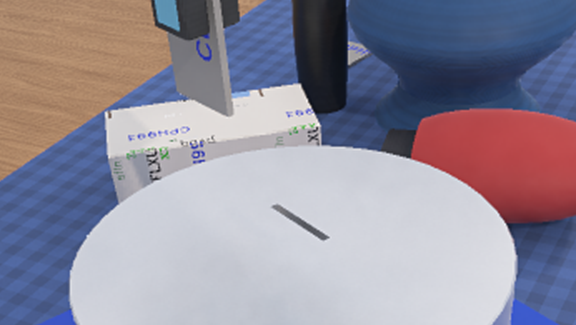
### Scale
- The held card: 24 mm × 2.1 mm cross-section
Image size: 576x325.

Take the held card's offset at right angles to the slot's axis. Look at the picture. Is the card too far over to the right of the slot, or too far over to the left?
left
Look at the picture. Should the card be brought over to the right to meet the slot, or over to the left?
right
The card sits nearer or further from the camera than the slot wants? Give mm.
Further, 21 mm.
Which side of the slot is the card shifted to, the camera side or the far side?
The far side, 21 mm.
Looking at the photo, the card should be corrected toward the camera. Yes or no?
Yes
